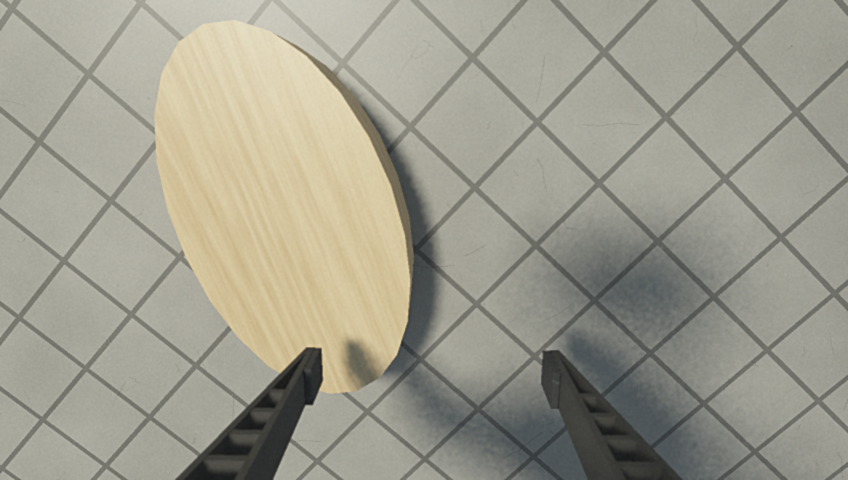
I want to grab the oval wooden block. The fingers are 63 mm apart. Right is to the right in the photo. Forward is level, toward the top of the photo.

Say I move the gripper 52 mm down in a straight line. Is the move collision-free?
No
